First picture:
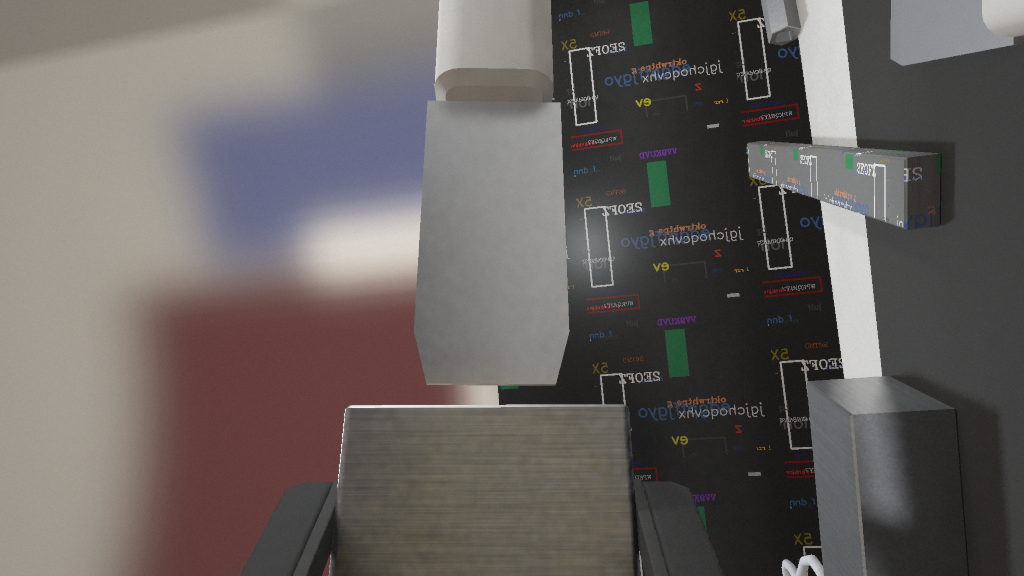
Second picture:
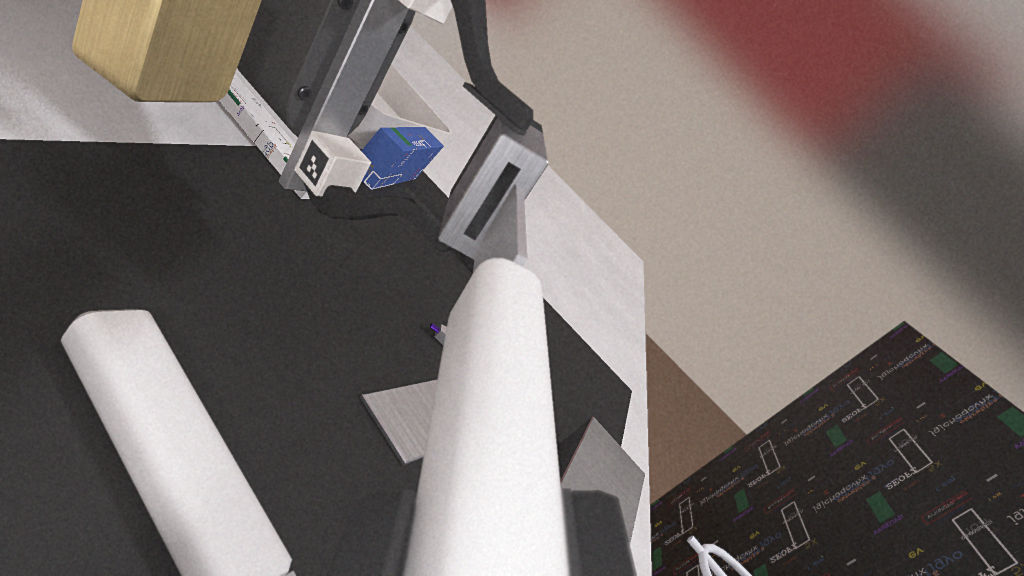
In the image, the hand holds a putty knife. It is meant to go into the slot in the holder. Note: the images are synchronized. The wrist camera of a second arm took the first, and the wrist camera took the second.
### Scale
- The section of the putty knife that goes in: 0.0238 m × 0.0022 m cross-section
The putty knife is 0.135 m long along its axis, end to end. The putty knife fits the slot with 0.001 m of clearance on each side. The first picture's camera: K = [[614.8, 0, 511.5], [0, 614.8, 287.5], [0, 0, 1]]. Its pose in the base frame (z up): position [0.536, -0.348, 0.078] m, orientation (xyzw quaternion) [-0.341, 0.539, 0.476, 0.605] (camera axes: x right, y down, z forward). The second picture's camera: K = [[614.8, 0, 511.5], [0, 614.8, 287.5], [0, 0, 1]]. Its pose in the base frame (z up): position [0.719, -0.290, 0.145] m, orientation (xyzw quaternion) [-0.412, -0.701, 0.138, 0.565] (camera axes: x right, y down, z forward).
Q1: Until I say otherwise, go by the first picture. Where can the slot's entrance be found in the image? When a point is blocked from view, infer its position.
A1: [489, 414]

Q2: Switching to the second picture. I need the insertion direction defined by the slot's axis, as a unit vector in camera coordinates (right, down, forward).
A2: [0.00, -0.47, 0.88]

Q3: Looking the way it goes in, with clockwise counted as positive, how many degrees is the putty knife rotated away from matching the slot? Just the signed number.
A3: -3

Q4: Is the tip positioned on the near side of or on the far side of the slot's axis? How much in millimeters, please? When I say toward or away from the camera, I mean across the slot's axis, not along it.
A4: far side, 1 mm

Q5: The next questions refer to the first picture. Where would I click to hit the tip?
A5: [491, 384]

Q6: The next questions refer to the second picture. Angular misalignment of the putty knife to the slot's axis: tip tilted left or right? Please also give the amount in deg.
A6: 0°

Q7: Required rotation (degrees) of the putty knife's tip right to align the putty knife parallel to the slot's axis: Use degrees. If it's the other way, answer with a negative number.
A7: 0

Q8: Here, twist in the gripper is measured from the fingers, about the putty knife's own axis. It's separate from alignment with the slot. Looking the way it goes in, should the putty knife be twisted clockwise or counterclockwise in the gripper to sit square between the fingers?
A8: It should be twisted counterclockwise in the gripper.

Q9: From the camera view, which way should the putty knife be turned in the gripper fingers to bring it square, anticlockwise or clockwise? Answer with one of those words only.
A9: anticlockwise

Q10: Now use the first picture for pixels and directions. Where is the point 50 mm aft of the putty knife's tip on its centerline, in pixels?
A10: [494, 109]

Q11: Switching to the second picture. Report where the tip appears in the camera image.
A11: [499, 213]

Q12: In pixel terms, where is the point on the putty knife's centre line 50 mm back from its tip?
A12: [494, 299]

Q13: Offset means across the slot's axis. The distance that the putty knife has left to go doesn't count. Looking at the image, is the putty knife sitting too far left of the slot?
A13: No

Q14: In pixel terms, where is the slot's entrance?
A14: [491, 202]

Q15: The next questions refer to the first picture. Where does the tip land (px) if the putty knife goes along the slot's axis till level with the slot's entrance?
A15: [490, 418]

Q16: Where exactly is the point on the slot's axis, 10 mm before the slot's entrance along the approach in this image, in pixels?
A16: [490, 347]

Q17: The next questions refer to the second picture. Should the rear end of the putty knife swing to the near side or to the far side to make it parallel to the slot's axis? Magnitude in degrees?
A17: 0°

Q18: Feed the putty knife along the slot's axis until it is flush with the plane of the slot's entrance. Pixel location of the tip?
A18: [499, 207]

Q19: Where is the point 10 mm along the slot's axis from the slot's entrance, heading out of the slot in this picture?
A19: [490, 214]

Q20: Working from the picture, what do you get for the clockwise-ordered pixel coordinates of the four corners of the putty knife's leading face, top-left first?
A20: [514, 184], [517, 185], [484, 242], [481, 240]

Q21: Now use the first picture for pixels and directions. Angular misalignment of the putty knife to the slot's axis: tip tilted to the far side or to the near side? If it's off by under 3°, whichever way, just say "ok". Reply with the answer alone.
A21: ok
